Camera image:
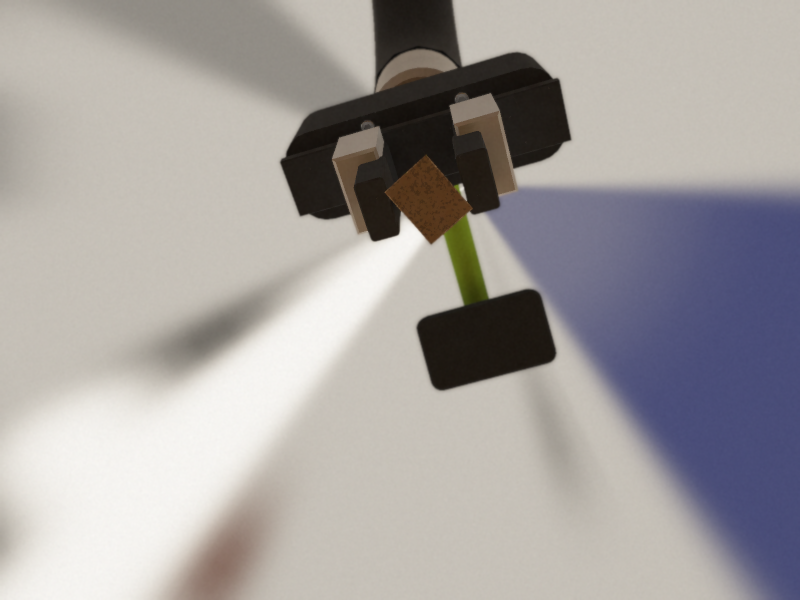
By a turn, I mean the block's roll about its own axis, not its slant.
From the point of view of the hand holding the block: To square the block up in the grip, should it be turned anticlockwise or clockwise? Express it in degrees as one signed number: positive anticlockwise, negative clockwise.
26

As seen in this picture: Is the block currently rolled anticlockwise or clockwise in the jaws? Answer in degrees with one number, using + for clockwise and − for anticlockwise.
-26

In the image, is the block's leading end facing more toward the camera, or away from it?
toward

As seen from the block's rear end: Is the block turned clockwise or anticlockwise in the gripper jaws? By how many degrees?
clockwise, 26°
